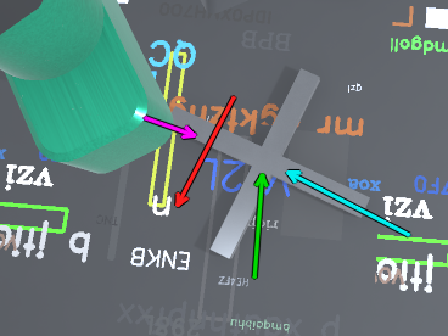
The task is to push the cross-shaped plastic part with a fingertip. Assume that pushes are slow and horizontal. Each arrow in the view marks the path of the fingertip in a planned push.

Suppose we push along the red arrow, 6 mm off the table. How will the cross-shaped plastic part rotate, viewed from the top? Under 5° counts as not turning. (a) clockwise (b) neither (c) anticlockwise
c
